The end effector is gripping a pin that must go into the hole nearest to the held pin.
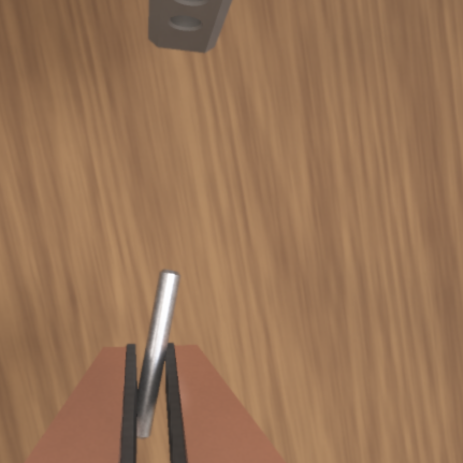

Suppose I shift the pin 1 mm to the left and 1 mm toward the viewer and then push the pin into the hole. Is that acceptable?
Not yet. Tilt the pin's rear end 6 deg to the right and 3 deg away from the viewer, pivoting on its tip. Then make that move, and guide it straight in.
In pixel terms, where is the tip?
(170, 270)
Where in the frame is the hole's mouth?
(185, 23)
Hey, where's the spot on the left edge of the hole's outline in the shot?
(169, 21)
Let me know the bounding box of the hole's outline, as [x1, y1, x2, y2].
[169, 16, 200, 29]
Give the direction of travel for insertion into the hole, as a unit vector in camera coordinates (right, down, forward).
[0.09, -0.98, -0.18]
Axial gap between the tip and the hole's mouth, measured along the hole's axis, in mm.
51 mm
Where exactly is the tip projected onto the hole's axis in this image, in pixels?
(164, 270)
